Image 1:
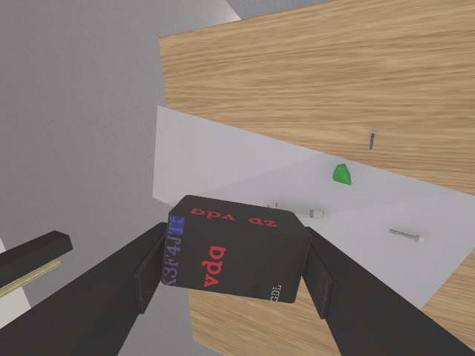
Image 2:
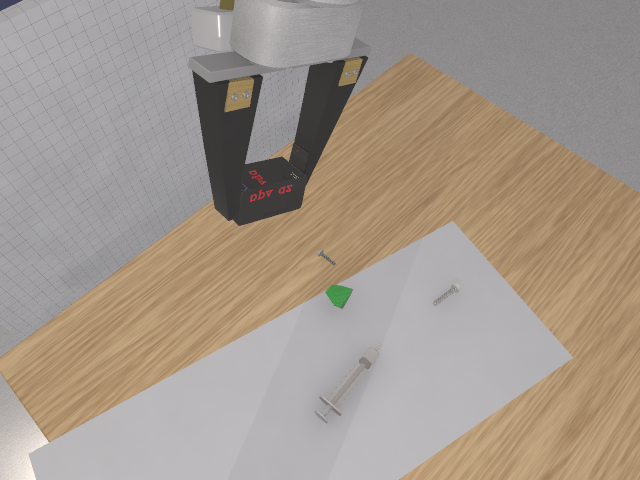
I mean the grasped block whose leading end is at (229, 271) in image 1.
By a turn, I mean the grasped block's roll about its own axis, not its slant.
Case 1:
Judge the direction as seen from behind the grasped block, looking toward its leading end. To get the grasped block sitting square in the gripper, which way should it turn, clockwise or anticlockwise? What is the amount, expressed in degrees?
0°
